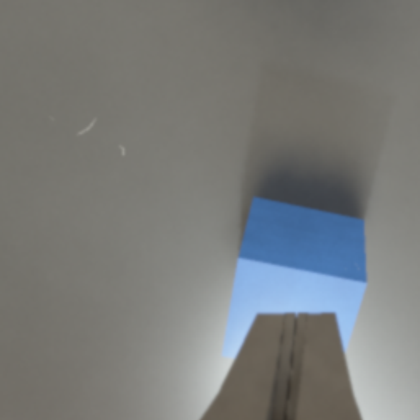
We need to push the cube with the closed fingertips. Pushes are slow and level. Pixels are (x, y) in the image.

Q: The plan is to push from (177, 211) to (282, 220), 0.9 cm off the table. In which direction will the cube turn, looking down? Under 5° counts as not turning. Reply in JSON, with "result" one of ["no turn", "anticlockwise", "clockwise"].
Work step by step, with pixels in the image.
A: In the image, it goes mostly right.
The center of mass is at (295, 285). Projected to the push's height, it's at (297, 266).
The push's line passes above the center of mass.
Pushing right, above the center of mass, turns it clockwise.
Answer: {"result": "clockwise"}
